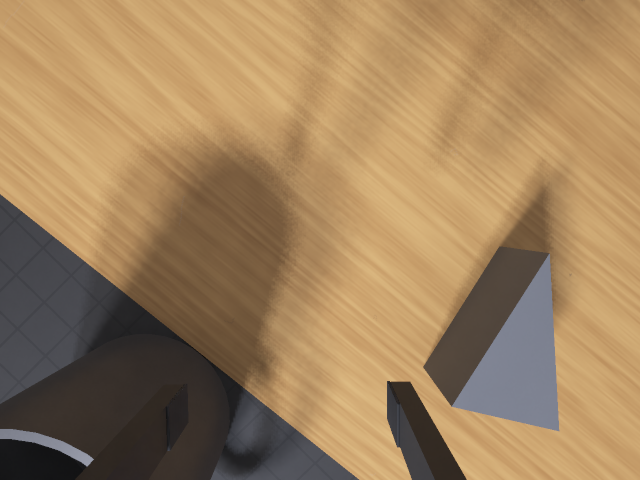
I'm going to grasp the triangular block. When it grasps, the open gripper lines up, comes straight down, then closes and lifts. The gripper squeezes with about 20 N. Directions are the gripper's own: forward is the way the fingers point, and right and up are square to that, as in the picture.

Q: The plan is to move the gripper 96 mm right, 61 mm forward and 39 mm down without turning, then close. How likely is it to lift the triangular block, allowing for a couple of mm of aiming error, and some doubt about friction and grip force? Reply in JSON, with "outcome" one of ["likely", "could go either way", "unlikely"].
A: {"outcome": "could go either way"}

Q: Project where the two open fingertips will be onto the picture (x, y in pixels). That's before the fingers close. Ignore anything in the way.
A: (432, 418) and (562, 416)

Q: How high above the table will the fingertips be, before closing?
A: 22 mm
